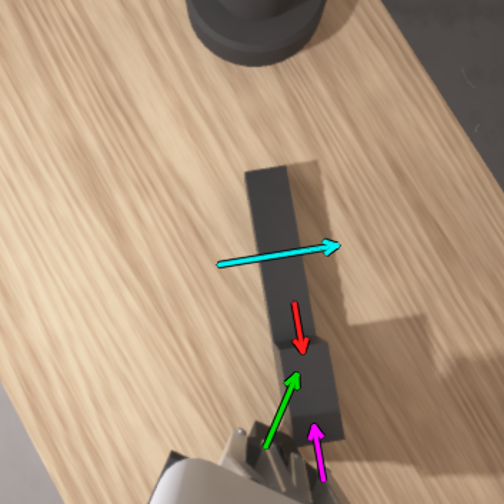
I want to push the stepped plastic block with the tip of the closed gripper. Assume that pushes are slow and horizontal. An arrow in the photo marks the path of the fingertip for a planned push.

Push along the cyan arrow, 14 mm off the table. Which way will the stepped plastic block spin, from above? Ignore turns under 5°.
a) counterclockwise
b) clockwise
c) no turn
b
